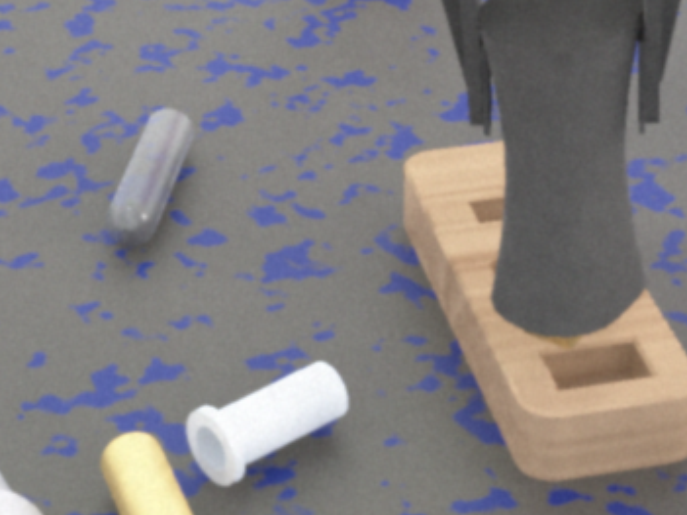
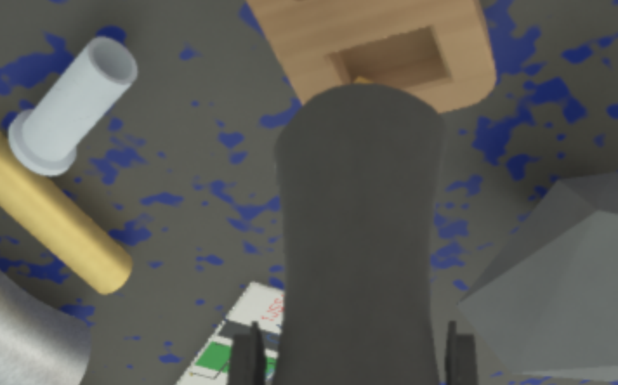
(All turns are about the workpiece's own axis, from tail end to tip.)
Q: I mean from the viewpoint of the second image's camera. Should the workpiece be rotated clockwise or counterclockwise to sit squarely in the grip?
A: Counterclockwise

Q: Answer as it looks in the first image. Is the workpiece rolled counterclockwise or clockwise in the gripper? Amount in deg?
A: 32° clockwise

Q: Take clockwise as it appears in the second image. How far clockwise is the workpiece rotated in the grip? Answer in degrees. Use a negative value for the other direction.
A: 32
